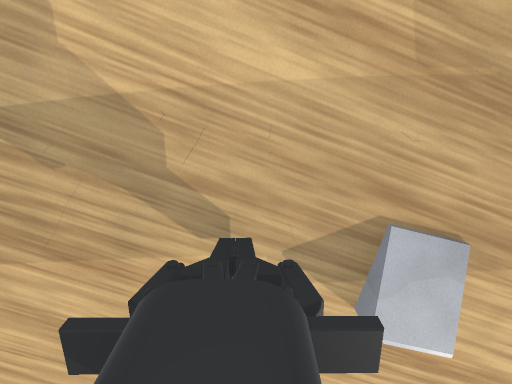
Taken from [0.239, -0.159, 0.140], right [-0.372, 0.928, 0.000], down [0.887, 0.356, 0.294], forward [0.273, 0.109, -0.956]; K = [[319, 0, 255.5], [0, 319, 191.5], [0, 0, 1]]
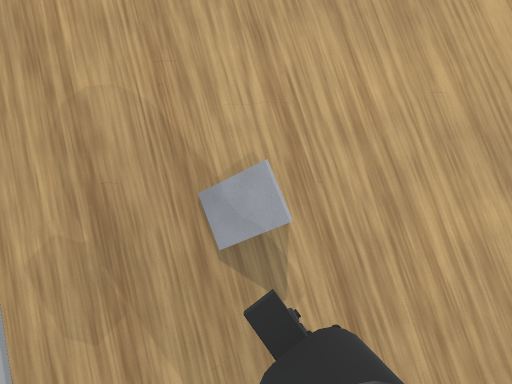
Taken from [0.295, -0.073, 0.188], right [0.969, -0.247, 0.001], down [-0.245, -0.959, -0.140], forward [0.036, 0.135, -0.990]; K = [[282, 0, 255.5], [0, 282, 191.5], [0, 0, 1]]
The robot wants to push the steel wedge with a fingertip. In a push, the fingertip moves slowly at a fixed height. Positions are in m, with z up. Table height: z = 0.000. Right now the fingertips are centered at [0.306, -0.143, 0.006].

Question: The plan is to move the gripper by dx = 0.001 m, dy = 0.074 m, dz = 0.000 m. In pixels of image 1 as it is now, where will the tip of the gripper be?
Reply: [376, 301]

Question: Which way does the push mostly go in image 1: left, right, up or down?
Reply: right

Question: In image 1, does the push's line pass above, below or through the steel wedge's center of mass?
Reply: Below it

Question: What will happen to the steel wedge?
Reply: It slides, and turns counterclockwise by about 20° (seen from above).

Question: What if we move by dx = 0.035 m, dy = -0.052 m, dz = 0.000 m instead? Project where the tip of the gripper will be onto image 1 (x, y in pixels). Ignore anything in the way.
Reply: [108, 274]
